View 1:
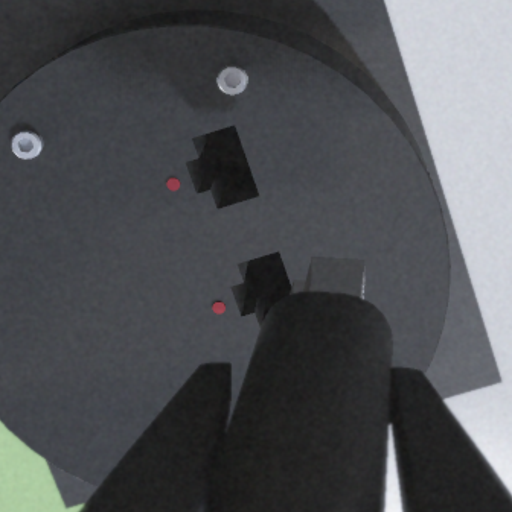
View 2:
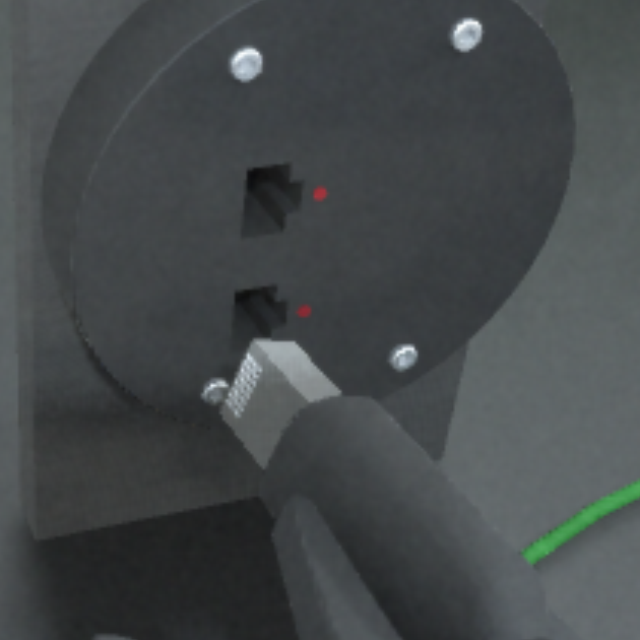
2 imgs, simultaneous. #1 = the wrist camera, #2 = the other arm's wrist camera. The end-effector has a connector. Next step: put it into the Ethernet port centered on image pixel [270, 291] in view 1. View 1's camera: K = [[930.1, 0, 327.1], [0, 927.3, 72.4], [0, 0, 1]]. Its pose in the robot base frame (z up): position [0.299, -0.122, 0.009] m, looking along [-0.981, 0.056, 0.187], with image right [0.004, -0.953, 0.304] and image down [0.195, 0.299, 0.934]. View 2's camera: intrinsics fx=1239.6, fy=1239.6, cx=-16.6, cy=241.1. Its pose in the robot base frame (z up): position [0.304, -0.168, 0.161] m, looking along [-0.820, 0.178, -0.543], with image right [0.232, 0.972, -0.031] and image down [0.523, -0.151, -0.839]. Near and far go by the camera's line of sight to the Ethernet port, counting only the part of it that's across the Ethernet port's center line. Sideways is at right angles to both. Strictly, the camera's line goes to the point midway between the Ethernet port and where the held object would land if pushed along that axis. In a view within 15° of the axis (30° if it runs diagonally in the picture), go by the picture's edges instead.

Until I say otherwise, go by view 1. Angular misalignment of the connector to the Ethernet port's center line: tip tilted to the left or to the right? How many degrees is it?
5 deg right
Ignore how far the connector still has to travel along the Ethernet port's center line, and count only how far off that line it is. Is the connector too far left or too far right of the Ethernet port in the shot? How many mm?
Right, 9.4 mm
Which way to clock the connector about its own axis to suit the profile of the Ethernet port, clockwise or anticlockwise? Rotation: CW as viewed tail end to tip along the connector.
Anticlockwise
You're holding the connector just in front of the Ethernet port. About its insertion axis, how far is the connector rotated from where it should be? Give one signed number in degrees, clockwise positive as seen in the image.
+20°
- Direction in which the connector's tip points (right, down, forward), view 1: [0.09, -0.22, 0.97]
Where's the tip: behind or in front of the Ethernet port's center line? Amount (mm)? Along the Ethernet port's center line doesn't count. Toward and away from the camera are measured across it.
12.2 mm in front
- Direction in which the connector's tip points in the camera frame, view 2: [-0.33, -0.51, 0.80]
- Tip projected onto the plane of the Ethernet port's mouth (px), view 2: [177, 260]
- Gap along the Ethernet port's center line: 28.0 mm
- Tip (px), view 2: [255, 376]
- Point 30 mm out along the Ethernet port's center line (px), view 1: [256, 393]
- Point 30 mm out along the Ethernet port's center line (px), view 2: [365, 319]
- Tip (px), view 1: [337, 300]
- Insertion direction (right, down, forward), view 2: [-0.23, -0.52, 0.82]
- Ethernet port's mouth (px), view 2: [265, 201]
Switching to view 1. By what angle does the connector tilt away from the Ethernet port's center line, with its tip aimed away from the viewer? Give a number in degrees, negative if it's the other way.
-2
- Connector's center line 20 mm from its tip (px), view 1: [321, 387]
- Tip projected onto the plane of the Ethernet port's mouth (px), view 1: [334, 221]
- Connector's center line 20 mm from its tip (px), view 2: [341, 479]
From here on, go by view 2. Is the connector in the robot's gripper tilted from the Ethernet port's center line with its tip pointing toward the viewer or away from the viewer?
Toward
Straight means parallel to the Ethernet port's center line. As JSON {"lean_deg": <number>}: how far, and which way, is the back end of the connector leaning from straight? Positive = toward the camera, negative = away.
{"lean_deg": -3}
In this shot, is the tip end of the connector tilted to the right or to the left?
It's tilted to the left.
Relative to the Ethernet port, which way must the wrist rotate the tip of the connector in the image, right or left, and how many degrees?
Right, 5 degrees
